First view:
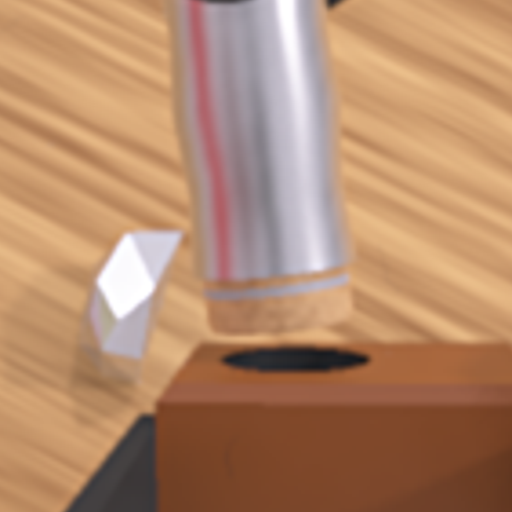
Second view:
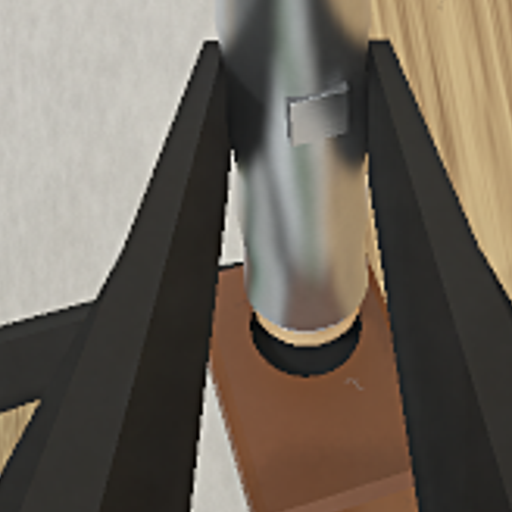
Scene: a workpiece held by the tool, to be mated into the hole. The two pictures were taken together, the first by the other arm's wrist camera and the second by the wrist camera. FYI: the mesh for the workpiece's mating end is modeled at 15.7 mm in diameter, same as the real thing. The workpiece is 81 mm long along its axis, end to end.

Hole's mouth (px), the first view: [295, 359]
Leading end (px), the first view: [280, 323]
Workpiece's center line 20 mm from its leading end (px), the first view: [259, 135]
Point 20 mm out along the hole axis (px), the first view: [294, 170]
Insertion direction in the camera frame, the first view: [0.00, 0.98, 0.22]
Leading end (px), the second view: [306, 300]
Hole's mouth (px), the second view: [305, 323]
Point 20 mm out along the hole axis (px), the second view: [303, 253]
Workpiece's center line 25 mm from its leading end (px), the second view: [301, 190]
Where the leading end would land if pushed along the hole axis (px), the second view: [307, 312]
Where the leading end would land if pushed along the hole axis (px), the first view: [281, 357]

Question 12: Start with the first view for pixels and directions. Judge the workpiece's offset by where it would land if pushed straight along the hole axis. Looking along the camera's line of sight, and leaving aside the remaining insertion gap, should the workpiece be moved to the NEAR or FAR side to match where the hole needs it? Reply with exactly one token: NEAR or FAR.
NEAR

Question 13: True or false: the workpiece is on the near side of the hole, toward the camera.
False

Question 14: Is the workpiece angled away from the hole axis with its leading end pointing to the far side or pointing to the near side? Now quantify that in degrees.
1 degree to the near side

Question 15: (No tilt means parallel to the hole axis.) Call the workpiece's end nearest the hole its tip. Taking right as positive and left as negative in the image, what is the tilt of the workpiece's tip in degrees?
6°

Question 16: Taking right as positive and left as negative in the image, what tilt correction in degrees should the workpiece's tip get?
-6°

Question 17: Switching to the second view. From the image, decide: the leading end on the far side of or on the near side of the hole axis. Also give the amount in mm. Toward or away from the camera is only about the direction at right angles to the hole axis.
1.8 mm to the far side

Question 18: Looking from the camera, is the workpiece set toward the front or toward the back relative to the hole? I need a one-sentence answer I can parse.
It is set toward the back.
